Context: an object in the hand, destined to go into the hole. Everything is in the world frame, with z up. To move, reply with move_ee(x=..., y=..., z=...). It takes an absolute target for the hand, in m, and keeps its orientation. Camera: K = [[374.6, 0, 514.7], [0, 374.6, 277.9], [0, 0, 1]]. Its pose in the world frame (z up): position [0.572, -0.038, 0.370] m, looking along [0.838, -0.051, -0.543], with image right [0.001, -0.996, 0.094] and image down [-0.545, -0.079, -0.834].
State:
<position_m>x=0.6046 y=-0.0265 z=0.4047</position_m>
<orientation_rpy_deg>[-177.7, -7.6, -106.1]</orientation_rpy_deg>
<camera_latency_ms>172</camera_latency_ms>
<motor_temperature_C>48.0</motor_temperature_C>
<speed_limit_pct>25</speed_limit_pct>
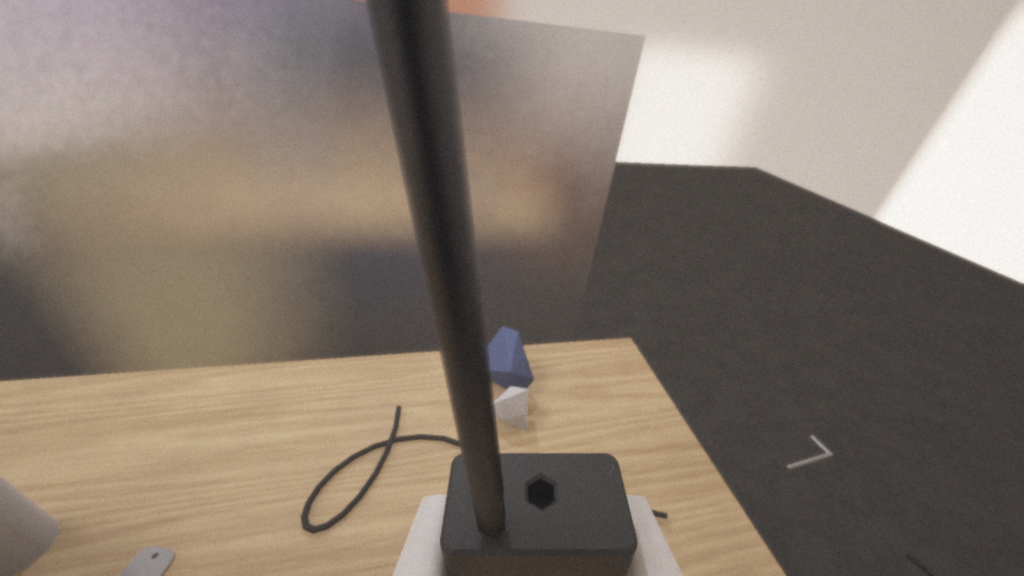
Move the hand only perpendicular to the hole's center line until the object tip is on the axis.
move_ee(x=0.6105, y=-0.0352, z=0.4055)
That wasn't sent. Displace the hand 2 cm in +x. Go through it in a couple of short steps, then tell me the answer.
Now at x=0.6046 y=-0.0265 z=0.4047
Move by x=0.0200 y=0.0000 z=0.0000
x: 0.6046 + 0.0200 = 0.6246
y: -0.0265 + 0.0000 = -0.0265
z: 0.4047 + 0.0000 = 0.4047
Final answer: move_ee(x=0.6246, y=-0.0265, z=0.4047)
